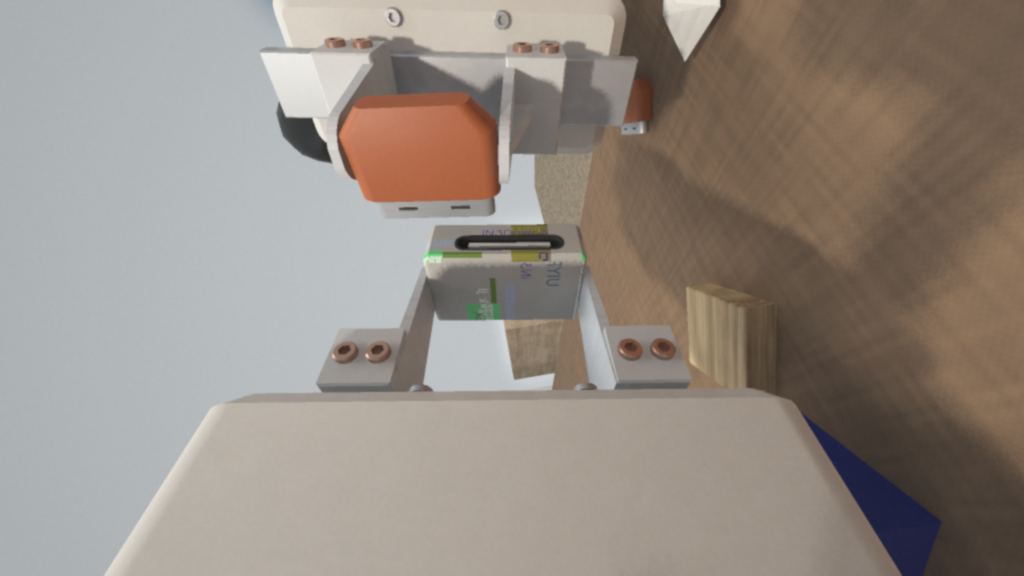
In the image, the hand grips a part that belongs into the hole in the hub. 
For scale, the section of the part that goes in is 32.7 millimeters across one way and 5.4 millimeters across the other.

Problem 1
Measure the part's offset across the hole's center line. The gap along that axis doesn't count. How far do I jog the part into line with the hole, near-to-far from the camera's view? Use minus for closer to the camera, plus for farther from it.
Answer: +1.6 mm
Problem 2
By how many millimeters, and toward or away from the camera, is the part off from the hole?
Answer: 1.6 mm toward the camera.
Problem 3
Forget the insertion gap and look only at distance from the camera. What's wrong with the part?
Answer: Too close to the camera.
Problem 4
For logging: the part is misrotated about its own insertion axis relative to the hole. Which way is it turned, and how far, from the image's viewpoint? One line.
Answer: clockwise 2 degrees
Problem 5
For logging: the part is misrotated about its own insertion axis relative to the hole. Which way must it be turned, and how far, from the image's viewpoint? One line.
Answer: counterclockwise 2 degrees
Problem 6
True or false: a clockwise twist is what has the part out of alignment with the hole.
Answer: True
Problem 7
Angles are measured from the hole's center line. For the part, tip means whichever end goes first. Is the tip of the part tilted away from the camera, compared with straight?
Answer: Yes
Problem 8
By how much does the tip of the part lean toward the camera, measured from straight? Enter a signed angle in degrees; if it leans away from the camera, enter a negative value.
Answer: -3°
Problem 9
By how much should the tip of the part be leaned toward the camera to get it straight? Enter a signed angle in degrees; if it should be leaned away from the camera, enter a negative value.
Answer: 3°
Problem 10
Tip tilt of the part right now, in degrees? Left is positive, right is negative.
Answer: -3°
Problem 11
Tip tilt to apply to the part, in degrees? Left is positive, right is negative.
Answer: +3°
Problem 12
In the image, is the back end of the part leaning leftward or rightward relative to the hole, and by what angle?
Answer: Leftward, 3°
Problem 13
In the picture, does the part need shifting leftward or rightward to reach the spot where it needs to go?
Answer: It needs shifting rightward.
